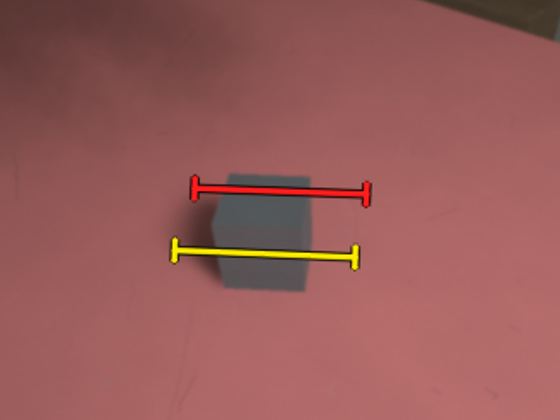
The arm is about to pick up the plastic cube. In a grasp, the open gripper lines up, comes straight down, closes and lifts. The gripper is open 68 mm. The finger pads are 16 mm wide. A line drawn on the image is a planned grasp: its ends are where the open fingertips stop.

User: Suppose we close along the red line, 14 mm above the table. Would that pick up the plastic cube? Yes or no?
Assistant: No
